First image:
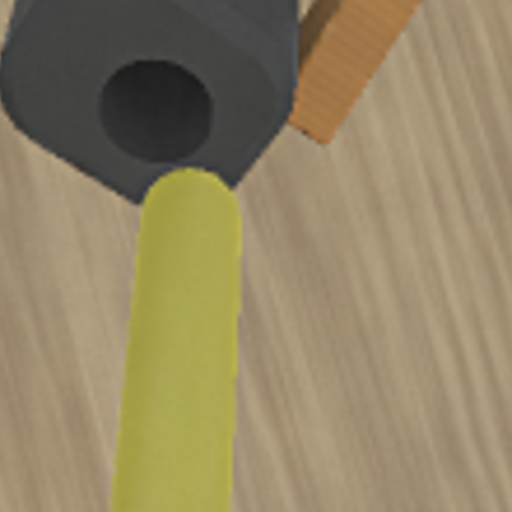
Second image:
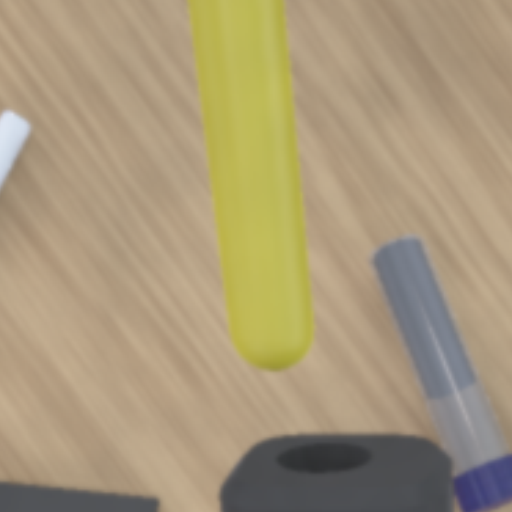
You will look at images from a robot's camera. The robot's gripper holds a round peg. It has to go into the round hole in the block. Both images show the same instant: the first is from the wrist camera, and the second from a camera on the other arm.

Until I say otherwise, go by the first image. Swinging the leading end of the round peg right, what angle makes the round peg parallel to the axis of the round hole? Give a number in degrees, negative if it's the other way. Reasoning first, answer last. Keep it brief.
Leading end at (193, 193)
30 mm back along its center line: (180, 374)
If it were straight, that would be at (172, 371)
The difference has a component of 7.8 px right
At about 11.17 px/mm, that's 7.8 / 11.17 = 0.7 mm
Its tail end leans asin(0.7 / 30) = 1° that way, so its leading end points left
Answer: +1

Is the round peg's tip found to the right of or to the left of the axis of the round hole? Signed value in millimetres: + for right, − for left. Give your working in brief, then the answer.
Leading end at (193, 193), round hole at (156, 112)
Gap along the axis ≈ 11.3 mm
Pushed straight in, it lands at (199, 136)
Its miss has a component of 46.0 px right
Scale that way ≈ 9.65 px/mm
Offset = 46.0 / 9.65 = 4.8 mm
Answer: +4.8
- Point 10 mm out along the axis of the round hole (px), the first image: (149, 162)
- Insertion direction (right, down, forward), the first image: [-0.02, -0.70, 0.71]
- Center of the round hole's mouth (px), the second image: (325, 457)
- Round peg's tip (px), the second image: (276, 369)
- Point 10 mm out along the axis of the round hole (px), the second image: (319, 379)
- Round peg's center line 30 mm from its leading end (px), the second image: (247, 101)
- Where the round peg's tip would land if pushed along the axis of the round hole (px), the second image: (283, 458)

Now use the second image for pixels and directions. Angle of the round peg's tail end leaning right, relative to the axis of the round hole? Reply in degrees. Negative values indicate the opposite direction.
-1
